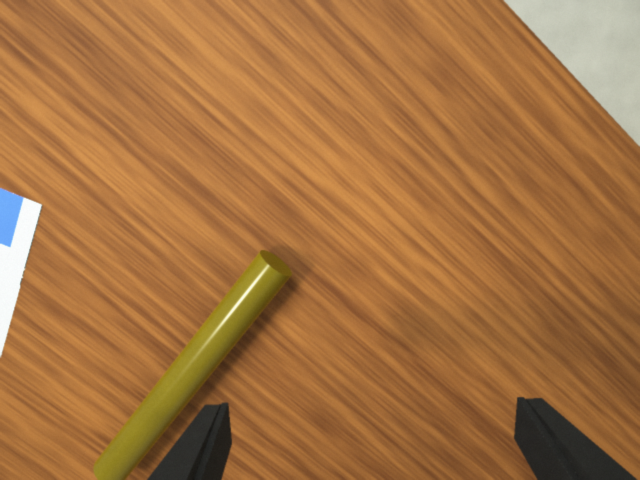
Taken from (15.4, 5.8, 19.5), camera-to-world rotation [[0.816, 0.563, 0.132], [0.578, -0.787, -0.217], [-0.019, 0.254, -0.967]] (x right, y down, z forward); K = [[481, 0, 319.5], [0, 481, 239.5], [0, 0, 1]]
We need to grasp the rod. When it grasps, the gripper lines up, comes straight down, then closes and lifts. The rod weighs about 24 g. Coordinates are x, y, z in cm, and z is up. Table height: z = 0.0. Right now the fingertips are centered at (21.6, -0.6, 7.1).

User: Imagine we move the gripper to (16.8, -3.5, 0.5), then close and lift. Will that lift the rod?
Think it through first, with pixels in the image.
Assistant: Open fingertips: (131, 318) and (327, 313)
Their height above the table: 0.5 cm
Way in: clear.
The fingers overlap it by 1.1 cm from their tips.
Width at the pads: 3.1 cm
Once gripped, the pads press on it head-on.
Weight: about 24 g
Center of mass: (187, 373), 3.3 cm horizontally from the middle of where it's gripped
The pads can hold that.
Answer: Yes
